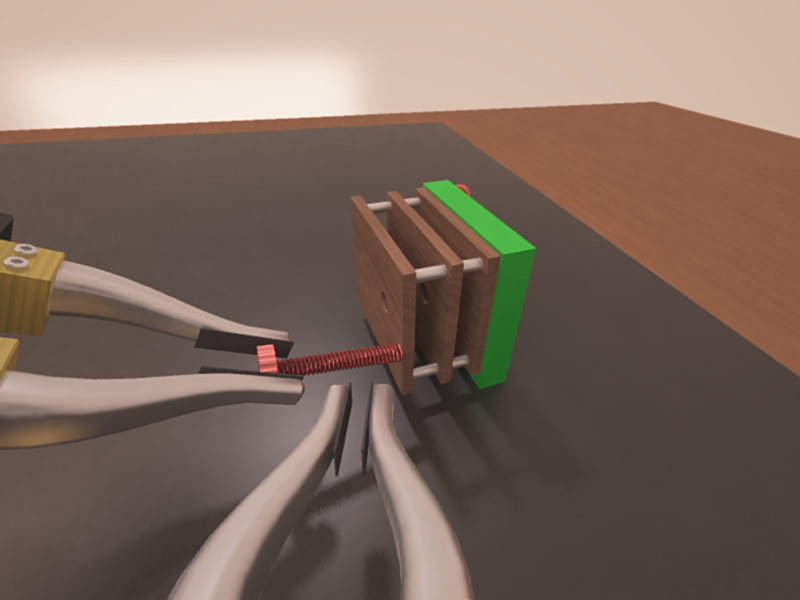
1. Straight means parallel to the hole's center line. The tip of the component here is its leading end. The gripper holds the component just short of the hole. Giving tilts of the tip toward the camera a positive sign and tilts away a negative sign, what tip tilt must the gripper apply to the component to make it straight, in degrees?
+7°
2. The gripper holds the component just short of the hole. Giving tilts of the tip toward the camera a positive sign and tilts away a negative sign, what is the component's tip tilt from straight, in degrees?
-7°
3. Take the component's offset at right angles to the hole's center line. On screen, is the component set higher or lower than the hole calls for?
lower
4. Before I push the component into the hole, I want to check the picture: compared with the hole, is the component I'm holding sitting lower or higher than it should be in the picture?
lower
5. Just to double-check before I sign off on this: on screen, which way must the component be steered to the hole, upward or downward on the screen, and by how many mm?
Upward, 22.6 mm
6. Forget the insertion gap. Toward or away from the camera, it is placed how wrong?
Too much toward the camera
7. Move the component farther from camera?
Yes
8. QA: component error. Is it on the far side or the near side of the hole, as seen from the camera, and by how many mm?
Near side, 9.3 mm
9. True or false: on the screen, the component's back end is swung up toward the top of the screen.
True
